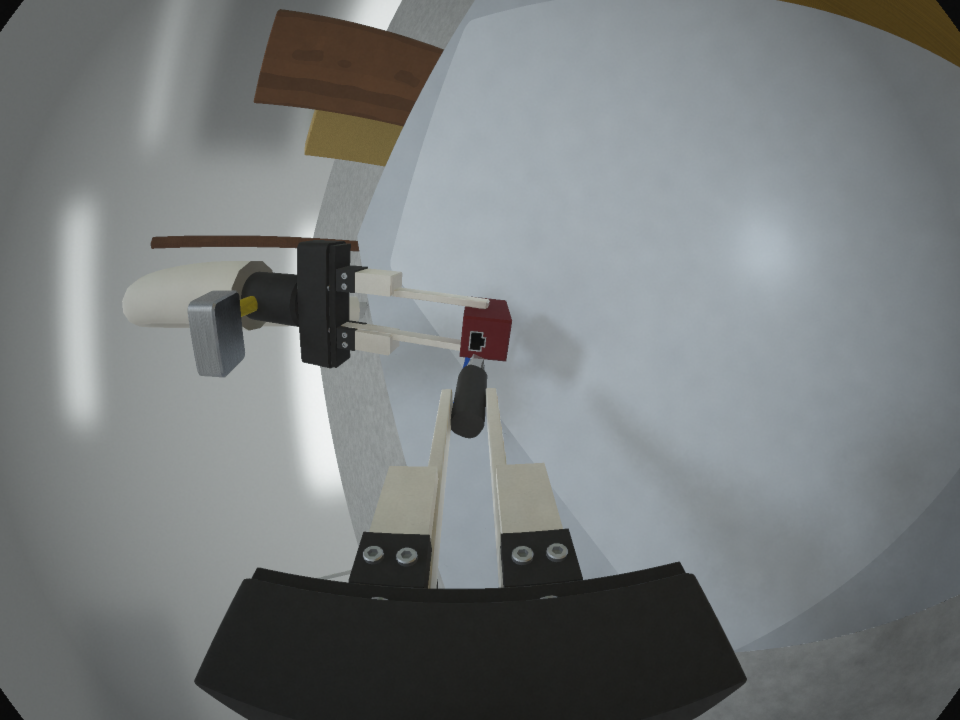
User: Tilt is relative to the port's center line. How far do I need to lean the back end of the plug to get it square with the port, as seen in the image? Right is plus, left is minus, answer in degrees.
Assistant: 2°
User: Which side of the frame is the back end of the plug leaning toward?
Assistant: Left
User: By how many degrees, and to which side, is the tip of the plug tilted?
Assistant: 2° to the right
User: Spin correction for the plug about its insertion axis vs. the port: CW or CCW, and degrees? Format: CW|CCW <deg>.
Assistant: CCW 22
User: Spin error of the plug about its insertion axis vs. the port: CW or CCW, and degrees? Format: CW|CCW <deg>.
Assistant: CW 22
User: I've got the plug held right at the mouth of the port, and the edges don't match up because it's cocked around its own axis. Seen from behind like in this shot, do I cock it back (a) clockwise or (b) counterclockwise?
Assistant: b
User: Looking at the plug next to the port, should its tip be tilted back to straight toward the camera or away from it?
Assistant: Its tip should be tilted back away from the camera.
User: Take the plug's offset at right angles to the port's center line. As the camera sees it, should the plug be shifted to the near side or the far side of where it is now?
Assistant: the near side
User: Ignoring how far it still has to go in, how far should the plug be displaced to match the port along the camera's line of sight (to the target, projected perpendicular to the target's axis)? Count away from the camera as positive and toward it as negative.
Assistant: -3 mm
